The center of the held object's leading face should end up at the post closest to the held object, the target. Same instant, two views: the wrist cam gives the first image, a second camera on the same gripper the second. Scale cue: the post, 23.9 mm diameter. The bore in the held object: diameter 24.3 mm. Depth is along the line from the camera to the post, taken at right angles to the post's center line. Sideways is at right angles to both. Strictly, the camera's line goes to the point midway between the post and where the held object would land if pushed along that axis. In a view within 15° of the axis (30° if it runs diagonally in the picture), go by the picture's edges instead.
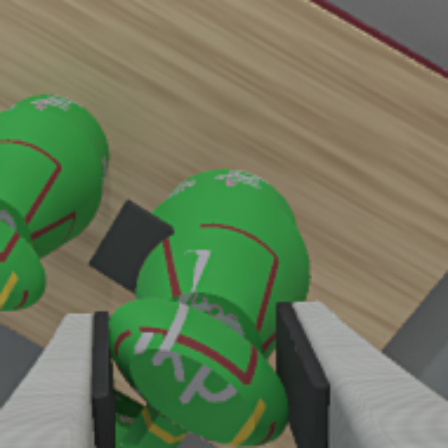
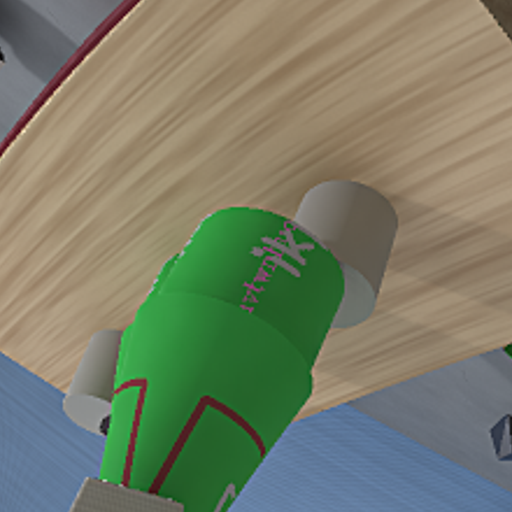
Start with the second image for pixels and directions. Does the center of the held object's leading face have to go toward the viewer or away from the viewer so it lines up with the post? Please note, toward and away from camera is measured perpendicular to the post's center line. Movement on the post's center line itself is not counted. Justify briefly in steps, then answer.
The second image: leading end at (267, 266), post at (322, 293)
The first image: leading end at (225, 237), post at (204, 280)
Let g be the gap along the axis, d the offset away from the second image's camera, and s the offset to the right in the second image
s ≈ -13.2 mm
In the second image it looks -2.0 mm out along the axis: 0.78 g + 0.63 d + 0.03 s = -2.0
In the first image it looks 4.6 mm across the axis (right is positive): -1.0 d + 0.05 s = 4.6
Solving: g = 2.2 mm, d = -5.3 mm
=> away
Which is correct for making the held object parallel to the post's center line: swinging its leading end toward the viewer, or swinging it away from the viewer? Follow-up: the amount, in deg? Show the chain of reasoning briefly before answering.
If it were straight, the held object would be seen about 50° from end-on
It's seen about 55° from end-on
Its rear end leans 55 - 50 = 5° away from the viewer, so its leading end points toward the viewer
=> away, 5°
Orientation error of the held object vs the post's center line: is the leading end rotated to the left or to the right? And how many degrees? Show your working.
Leading end at (267, 266)
50 mm back along its center line: (169, 474)
If it were straight, that would be at (193, 475)
The difference has a component of 25.0 px to the left
At about 5.43 px/mm, that's 25.0 / 5.43 = 4.6 mm
Its rear end leans asin(4.6 / 50) = 5° that way, so its leading end points to the right
=> right, 5°
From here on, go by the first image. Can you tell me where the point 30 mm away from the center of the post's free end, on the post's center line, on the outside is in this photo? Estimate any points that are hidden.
(200, 341)
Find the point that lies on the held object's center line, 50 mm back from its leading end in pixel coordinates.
(207, 318)
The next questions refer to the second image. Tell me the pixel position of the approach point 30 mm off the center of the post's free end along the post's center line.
(286, 407)
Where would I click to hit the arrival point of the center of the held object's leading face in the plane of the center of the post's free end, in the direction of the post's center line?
(270, 259)
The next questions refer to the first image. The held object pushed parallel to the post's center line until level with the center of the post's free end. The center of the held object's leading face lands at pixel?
(225, 234)
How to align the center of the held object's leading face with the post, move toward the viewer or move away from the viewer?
away
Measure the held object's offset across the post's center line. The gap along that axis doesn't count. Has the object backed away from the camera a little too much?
No
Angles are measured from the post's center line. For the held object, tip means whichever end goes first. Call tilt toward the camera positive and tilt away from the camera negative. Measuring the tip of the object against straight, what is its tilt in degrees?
-5°
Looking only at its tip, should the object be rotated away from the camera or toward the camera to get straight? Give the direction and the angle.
Toward the camera, 5°
